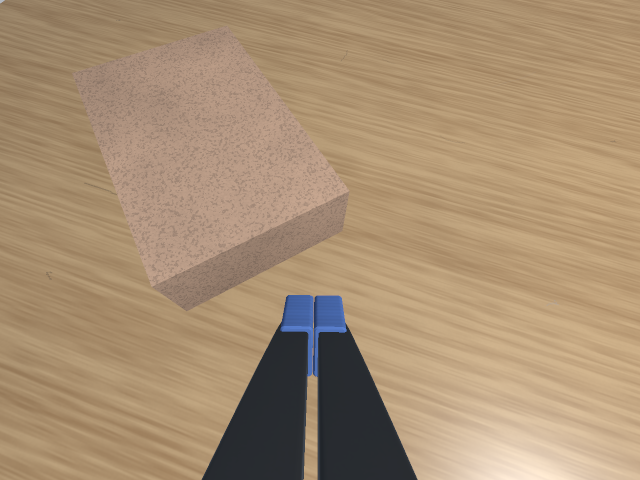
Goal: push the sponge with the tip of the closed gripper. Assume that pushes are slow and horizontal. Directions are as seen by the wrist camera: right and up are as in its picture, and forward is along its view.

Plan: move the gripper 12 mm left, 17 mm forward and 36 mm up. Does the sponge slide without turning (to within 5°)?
No.

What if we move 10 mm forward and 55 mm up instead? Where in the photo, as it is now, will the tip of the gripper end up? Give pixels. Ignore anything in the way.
(314, 157)

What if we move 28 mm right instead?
(397, 317)
